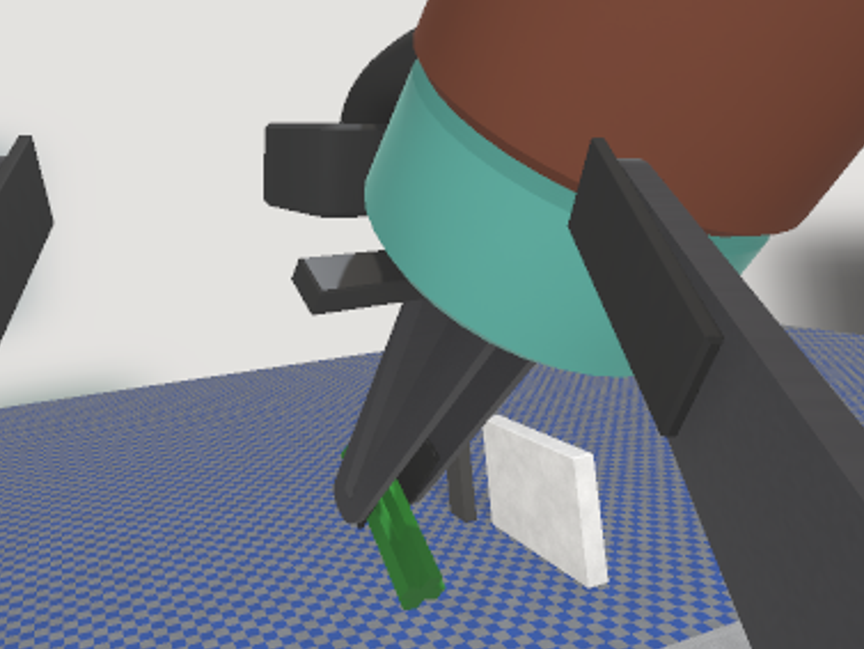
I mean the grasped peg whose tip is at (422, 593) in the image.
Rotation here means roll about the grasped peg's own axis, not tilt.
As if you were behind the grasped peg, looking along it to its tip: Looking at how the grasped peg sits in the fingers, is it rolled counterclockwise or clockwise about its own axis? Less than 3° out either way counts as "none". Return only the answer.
Counterclockwise
